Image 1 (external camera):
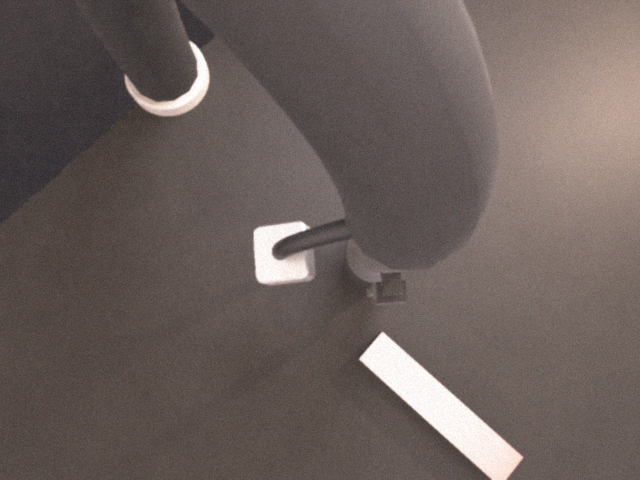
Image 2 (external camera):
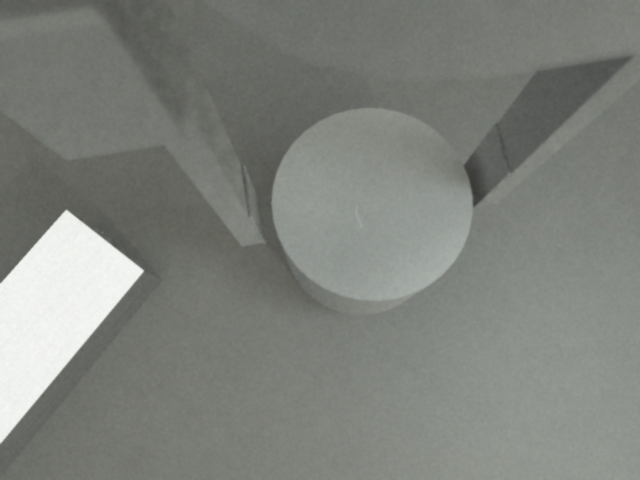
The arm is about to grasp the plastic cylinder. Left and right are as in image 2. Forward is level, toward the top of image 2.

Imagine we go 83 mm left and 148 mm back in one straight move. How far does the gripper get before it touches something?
About 9 mm
